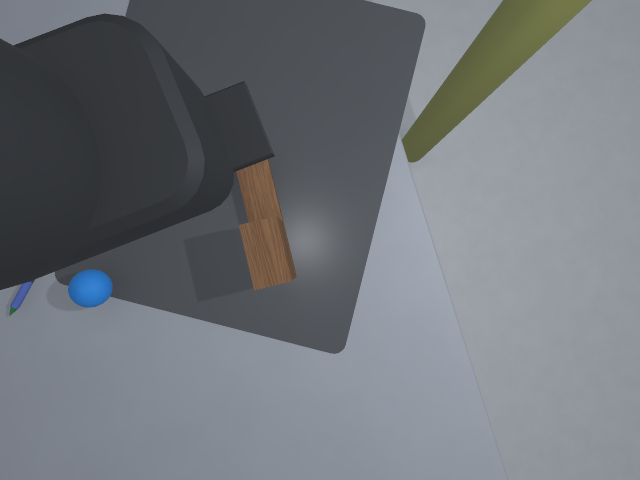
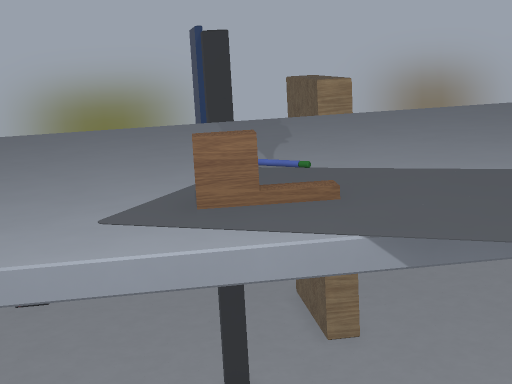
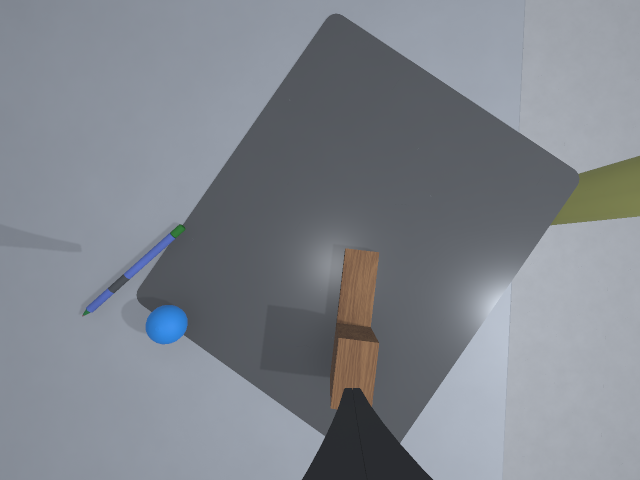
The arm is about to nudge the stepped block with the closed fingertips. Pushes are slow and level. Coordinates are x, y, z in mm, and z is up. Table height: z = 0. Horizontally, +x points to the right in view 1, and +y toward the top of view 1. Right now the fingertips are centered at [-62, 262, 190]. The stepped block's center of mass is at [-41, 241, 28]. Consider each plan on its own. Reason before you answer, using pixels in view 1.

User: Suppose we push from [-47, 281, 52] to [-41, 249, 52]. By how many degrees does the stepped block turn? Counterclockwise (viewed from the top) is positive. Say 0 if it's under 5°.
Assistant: Center of mass: [267, 239]
Path: [257, 195] to [263, 230]
Looking along the push, its line passes 1 mm left of the center of mass.
That leaves almost no lever to turn it.
Answer: 0

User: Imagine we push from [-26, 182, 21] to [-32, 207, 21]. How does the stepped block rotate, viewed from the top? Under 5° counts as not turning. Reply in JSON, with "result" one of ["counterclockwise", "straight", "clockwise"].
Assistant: Center of mass: [267, 239]
Path: [283, 299] to [277, 274]
The line of the push goes through the center of mass.
That leaves almost no lever to turn it.
Answer: {"result": "straight"}

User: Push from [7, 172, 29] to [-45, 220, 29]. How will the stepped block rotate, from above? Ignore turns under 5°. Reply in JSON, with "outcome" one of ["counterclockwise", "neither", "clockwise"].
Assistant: Center of mass: [267, 239]
Path: [316, 311] to [262, 261]
Looking along the push, its line passes 19 mm left of the center of mass.
Pushing on the left turns it clockwise.
Answer: {"outcome": "clockwise"}
